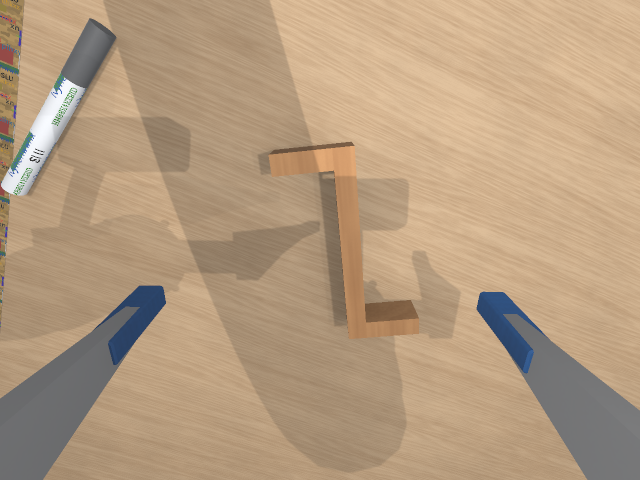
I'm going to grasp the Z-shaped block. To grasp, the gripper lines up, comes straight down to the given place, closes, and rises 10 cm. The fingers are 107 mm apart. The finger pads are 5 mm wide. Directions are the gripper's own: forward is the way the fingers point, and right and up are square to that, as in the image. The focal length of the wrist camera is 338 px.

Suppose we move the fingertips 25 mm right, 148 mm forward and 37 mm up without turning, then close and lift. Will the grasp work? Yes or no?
No
